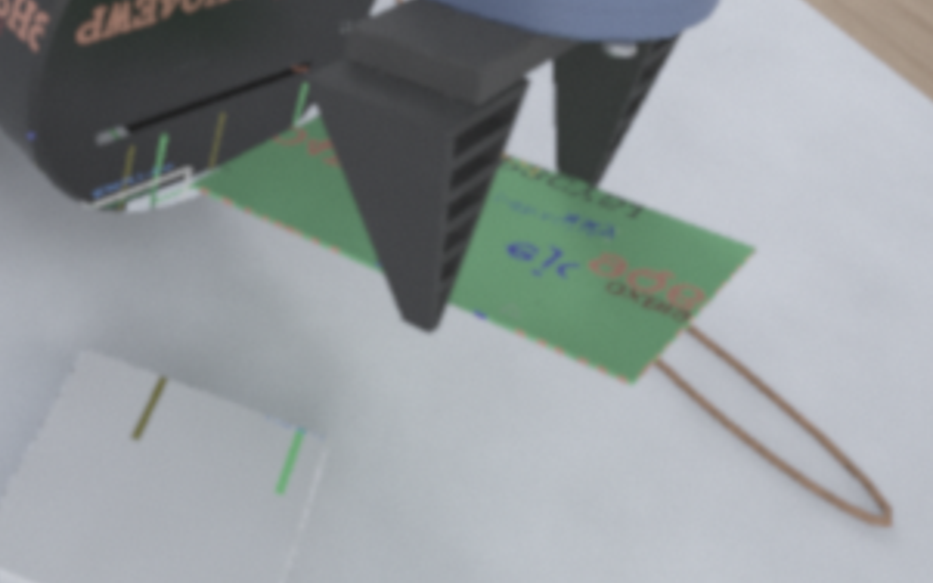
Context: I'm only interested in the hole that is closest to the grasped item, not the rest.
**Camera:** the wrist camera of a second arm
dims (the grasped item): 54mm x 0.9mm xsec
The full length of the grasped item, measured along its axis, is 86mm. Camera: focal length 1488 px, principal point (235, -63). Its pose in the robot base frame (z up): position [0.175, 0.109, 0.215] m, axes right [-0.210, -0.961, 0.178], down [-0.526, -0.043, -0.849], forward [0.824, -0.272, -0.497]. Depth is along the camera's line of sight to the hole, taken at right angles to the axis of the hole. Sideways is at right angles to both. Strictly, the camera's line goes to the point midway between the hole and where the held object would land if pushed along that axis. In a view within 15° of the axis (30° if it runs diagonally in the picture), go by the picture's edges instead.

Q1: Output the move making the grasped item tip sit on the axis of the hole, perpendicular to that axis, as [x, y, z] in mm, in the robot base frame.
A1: [-1.6, 3.1, -1.0]
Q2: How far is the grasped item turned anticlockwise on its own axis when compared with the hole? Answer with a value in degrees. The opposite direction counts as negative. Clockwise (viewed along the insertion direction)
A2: -4
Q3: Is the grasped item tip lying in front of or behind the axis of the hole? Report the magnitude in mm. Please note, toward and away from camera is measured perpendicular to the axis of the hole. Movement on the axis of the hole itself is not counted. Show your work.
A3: Tip at (276, 138), hole at (210, 100)
Gap along the axis ≈ 16.4 mm
Pushed straight in, it lands at (224, 91)
Its miss has a component of 5.0 px away from the viewer
Scale that way ≈ 2.78 px/mm
Offset = 5.0 / 2.78 = 1.8 mm
So: Behind, 1.8 mm
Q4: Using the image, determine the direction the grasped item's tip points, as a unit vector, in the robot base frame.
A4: [0.76, 0.62, -0.20]
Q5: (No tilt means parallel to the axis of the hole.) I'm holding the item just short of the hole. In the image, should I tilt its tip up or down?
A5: Up
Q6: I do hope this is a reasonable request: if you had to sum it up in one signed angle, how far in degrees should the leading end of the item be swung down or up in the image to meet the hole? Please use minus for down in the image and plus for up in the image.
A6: +17°
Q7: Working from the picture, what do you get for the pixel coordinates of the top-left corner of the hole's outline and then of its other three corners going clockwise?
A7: (98, 135), (311, 60), (309, 69), (96, 145)
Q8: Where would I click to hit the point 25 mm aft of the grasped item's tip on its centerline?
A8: (384, 182)
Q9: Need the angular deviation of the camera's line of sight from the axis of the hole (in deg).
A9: 56°
